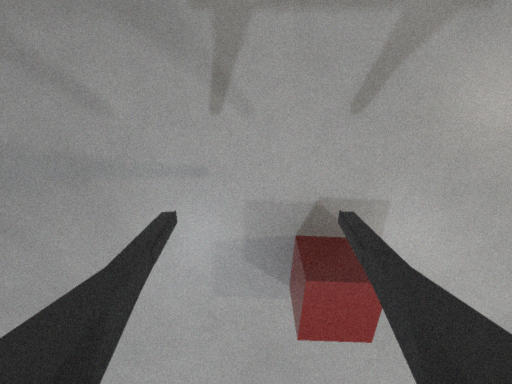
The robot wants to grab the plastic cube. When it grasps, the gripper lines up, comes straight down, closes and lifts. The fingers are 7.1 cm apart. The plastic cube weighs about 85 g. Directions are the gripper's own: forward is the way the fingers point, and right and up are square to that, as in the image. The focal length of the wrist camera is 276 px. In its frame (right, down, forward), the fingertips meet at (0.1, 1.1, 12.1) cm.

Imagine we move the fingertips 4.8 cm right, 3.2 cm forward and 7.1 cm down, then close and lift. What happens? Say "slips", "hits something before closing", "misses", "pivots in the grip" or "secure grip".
secure grip

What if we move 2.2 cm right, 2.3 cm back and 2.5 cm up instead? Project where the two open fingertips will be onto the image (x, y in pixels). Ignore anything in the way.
(216, 183) and (433, 182)

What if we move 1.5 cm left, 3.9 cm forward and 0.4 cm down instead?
(169, 190) and (292, 190)

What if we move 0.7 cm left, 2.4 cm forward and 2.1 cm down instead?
(180, 229) and (309, 229)

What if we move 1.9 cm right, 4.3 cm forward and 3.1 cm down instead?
(230, 228) and (344, 227)

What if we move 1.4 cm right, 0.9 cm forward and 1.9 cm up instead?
(209, 168) and (369, 167)

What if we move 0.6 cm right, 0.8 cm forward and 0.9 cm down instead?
(195, 224) and (343, 224)
